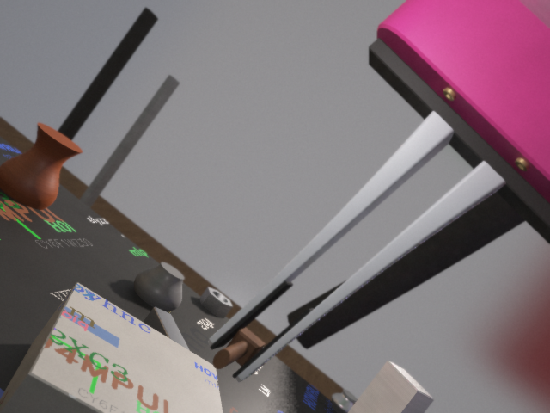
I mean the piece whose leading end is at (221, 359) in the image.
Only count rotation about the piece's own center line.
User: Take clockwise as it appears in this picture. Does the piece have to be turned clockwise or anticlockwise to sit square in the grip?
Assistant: clockwise
